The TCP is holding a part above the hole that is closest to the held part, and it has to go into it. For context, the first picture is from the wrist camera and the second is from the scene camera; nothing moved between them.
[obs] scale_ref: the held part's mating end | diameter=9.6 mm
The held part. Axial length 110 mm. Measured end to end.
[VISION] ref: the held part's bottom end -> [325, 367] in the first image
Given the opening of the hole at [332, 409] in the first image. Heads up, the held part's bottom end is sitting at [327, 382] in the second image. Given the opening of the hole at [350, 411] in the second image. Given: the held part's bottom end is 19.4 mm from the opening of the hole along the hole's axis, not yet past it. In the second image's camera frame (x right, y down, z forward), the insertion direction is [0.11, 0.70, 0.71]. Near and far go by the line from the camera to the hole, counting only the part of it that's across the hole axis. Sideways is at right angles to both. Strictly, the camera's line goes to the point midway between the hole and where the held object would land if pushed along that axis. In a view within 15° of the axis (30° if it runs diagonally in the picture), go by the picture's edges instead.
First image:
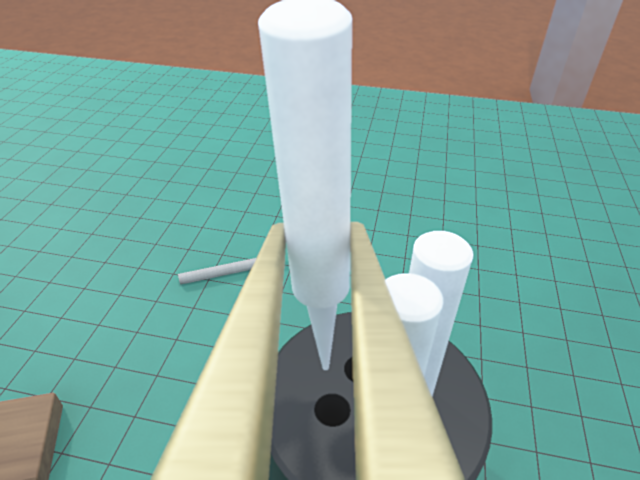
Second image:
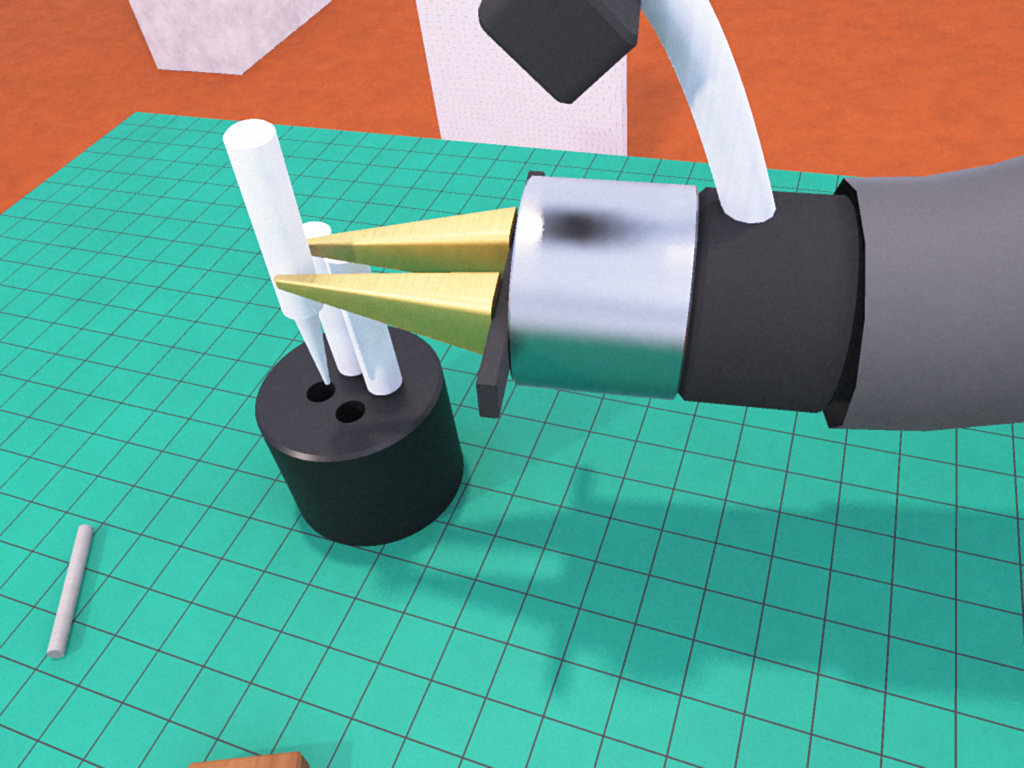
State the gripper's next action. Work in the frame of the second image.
Swing the part's tail end 2° left and 5° away from the camera, pivoting on its leading end. Shift the part 4.4 mm right. Then slide it straight in.
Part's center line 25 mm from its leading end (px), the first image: [323, 321]
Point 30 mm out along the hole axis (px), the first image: [335, 356]
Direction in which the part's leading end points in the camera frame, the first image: [0.03, 0.70, 0.72]
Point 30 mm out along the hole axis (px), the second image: [330, 358]
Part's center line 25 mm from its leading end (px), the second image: [313, 337]
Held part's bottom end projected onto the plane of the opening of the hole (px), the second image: [340, 416]
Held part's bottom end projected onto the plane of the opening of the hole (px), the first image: [324, 400]
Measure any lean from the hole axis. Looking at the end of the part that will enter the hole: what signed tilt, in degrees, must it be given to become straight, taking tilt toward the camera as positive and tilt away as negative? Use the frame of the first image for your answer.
5°
